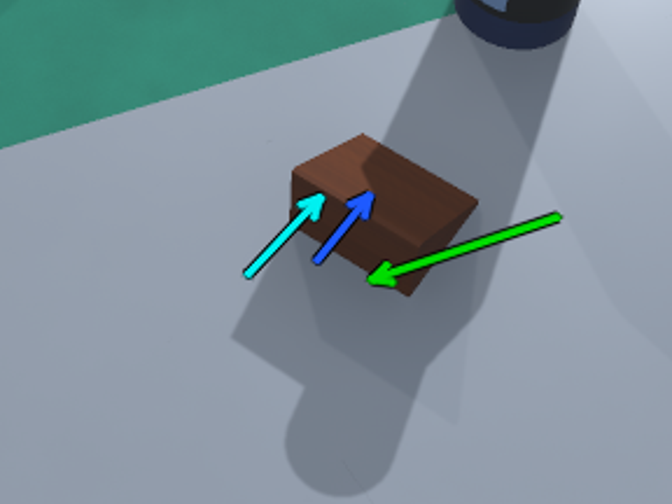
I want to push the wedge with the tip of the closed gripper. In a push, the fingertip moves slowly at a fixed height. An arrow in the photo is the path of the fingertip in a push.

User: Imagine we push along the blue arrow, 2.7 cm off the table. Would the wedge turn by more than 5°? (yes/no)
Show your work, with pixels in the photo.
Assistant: The push goes from (317, 260) to (369, 196).
In the photo, it goes mostly up.
The center of mass is at (377, 209). Projected to the push's height, it's at (381, 181).
The push's line passes through the center of mass.
Pushing up, through the center of mass, slides it with almost no turn.
Answer: no
